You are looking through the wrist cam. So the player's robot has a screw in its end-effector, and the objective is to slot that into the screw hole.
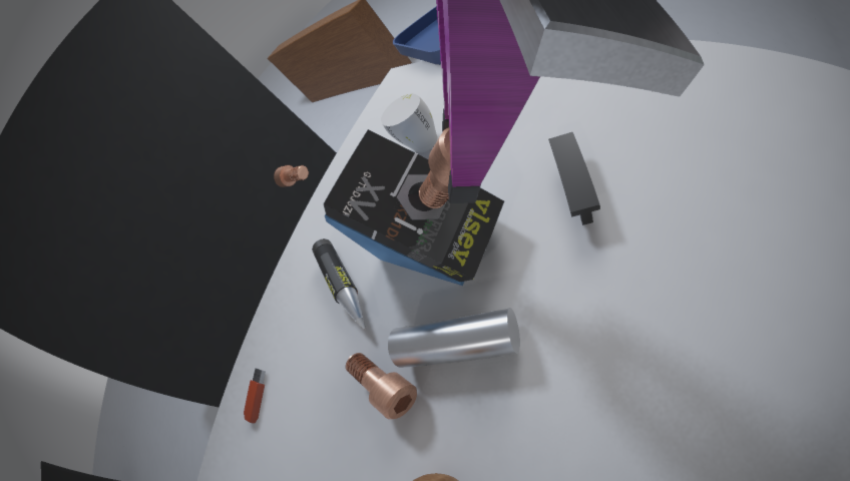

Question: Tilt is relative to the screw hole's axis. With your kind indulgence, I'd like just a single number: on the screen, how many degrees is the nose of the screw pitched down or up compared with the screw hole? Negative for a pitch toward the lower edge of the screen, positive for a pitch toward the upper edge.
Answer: -10°

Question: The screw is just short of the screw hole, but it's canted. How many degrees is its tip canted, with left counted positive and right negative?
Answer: +6°

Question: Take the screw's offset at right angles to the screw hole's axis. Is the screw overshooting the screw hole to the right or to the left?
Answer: right

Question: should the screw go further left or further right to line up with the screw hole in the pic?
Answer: further left

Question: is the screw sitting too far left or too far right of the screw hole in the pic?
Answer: too far right
